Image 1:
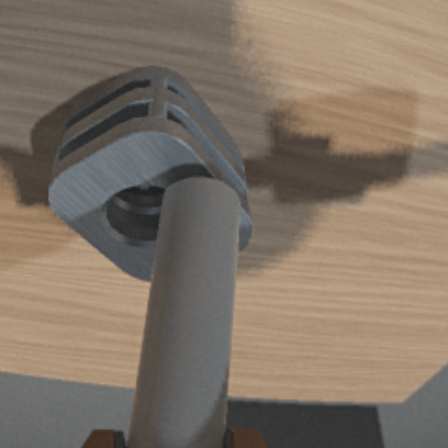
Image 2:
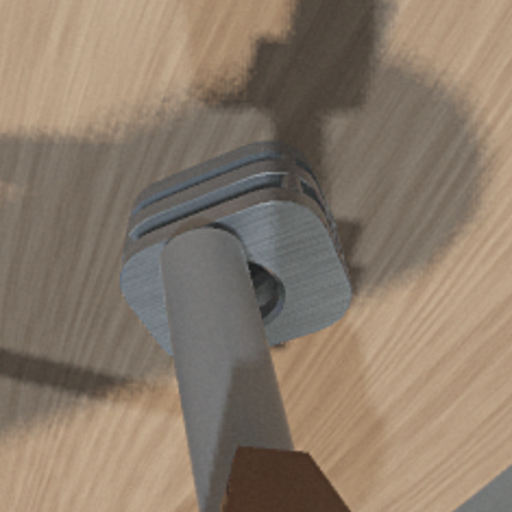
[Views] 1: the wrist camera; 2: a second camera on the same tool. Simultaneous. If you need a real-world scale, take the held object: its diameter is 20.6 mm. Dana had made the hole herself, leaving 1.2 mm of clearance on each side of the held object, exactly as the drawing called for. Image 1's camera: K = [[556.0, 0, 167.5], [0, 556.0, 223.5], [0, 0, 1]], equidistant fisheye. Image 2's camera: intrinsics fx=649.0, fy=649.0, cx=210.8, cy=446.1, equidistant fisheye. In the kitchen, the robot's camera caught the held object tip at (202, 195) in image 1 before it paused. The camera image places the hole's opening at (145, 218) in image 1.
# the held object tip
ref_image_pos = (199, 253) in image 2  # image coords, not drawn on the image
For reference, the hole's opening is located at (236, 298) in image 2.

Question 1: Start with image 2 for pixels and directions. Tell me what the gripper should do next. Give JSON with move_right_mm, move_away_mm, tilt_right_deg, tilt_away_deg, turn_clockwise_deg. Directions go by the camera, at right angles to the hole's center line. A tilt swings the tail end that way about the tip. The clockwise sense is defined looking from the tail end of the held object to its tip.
{"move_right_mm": 9.0, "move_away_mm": 17.6, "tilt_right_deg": -9, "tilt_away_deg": -9, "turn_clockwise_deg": 0}
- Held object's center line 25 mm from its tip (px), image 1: (193, 278)
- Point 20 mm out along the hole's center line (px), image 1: (143, 273)
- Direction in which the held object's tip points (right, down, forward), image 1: [0.12, -0.84, 0.54]
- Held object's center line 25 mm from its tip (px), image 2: (217, 333)
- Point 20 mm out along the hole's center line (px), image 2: (238, 352)
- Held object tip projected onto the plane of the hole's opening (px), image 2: (200, 245)
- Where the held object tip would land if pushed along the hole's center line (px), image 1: (201, 187)
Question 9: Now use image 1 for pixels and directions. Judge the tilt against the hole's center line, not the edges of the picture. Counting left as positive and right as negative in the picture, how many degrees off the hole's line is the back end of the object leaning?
7°
